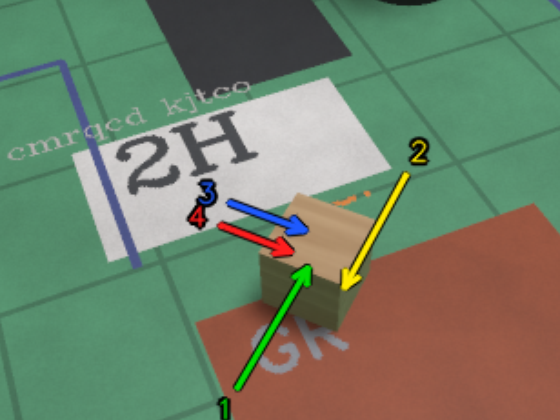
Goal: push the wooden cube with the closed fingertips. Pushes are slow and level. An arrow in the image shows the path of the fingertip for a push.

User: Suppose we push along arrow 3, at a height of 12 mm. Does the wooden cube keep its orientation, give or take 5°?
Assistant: No
